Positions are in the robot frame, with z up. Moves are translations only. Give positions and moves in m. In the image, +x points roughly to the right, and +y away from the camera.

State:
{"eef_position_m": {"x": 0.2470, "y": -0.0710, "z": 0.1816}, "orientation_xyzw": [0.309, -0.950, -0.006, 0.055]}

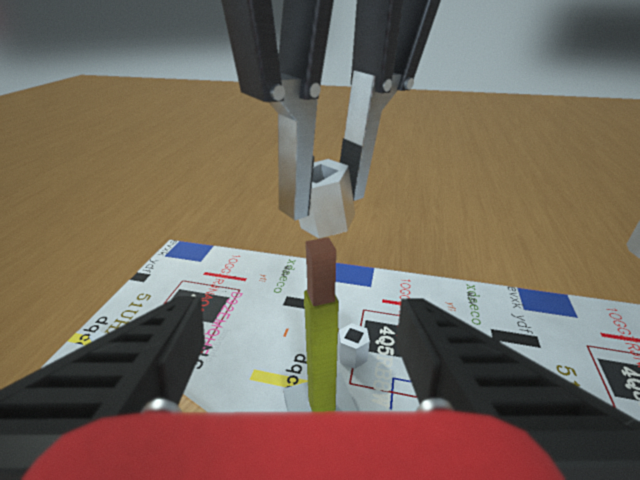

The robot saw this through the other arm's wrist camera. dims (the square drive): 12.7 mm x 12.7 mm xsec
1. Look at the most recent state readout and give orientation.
[0.309, -0.950, -0.006, 0.055]

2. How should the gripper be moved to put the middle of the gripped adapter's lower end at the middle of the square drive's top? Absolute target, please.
{"x": 0.2432, "y": -0.0720, "z": 0.1682}

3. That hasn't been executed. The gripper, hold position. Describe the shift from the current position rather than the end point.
{"x": 0.0000, "y": 0.0000, "z": 0.0000}
